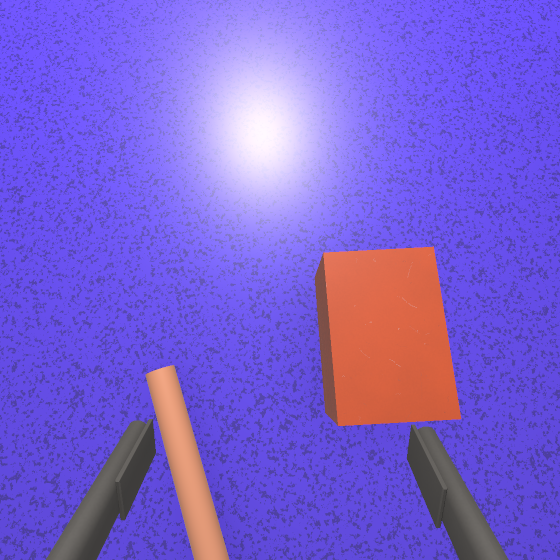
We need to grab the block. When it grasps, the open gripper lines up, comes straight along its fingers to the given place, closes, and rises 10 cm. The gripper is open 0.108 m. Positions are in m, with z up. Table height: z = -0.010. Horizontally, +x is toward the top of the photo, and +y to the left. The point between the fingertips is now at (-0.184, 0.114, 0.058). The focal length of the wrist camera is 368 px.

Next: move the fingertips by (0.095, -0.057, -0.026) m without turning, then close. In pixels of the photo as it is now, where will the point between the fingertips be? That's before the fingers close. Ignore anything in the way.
(384, 245)

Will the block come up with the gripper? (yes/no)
yes

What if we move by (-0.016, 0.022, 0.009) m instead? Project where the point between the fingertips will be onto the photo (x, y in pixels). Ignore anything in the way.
(223, 487)

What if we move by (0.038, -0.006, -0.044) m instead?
(291, 351)

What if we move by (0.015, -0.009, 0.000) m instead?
(301, 400)

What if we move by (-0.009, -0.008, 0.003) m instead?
(300, 463)

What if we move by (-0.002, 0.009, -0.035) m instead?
(264, 429)

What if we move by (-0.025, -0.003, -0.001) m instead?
(289, 504)

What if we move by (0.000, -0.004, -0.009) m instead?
(289, 434)

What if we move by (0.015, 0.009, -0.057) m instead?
(265, 393)
